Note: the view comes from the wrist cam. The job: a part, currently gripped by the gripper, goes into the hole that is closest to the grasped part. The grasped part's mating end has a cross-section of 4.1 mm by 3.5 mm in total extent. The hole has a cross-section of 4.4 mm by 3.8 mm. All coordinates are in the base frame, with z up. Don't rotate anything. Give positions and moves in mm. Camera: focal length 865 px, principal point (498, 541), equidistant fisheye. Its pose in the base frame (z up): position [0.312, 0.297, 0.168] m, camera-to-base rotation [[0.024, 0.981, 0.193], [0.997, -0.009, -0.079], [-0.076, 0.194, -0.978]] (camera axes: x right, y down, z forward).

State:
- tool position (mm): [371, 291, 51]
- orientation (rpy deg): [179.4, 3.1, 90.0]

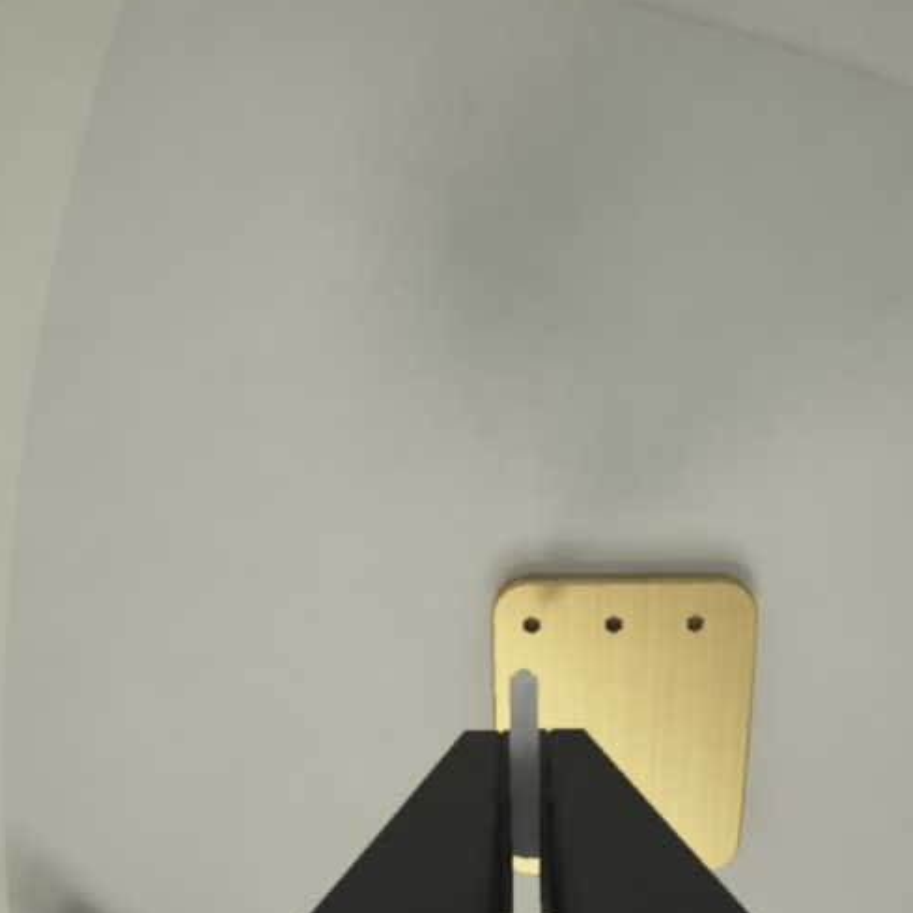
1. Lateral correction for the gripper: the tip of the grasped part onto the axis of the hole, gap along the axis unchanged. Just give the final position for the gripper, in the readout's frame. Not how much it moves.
[368, 292, 51]
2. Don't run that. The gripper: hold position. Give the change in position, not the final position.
[0, 0, 0]
